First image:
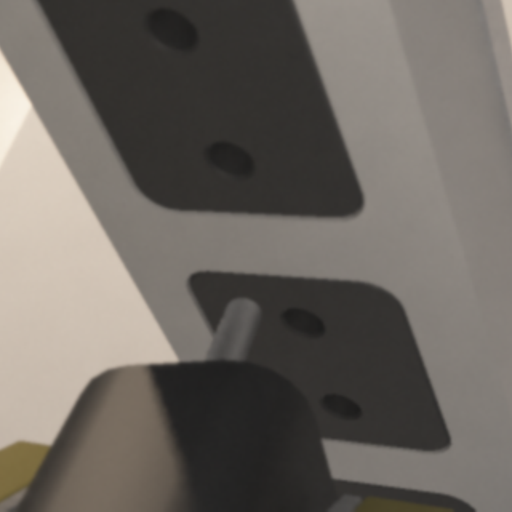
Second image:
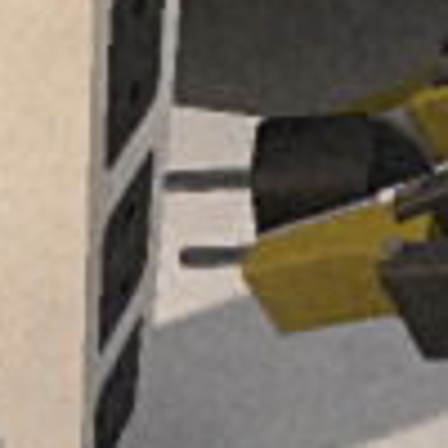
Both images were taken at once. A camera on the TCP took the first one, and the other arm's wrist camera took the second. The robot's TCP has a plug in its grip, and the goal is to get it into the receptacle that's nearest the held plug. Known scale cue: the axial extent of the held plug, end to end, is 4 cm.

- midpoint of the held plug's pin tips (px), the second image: (173, 221)
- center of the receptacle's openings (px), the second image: (126, 252)
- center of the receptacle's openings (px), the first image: (322, 366)
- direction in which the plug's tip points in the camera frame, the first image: [0.13, -0.42, 0.90]
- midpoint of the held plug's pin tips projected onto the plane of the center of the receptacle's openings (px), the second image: (127, 209)
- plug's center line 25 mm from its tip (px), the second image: (299, 215)
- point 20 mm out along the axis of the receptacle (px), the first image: (271, 504)
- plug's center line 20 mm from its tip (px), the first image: (217, 500)
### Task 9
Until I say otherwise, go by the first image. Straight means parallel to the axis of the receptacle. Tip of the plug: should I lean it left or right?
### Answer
Right.
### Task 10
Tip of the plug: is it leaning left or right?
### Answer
Left.
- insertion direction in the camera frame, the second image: [-0.92, -0.25, 0.30]
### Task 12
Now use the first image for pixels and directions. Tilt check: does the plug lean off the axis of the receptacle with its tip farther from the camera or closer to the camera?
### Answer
farther
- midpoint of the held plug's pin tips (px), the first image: (263, 372)
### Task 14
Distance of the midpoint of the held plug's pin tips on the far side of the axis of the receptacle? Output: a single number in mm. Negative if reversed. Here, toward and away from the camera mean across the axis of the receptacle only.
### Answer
-11
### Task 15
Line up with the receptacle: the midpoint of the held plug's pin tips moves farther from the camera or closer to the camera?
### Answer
farther
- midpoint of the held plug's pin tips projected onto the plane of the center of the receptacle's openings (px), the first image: (290, 308)
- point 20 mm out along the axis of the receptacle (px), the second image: (217, 278)
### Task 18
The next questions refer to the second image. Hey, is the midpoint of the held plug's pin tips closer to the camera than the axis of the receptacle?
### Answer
yes
